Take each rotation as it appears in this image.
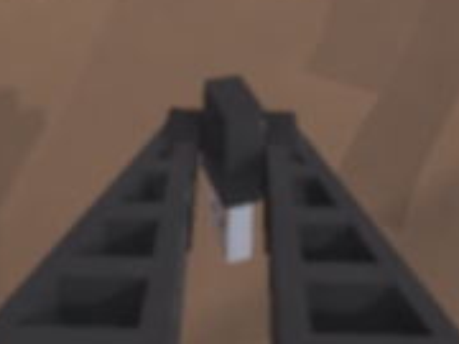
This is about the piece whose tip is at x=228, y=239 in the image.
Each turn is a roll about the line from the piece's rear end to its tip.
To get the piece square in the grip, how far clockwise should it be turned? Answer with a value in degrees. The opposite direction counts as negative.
20

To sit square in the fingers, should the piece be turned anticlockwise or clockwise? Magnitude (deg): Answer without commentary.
Clockwise, 20 deg
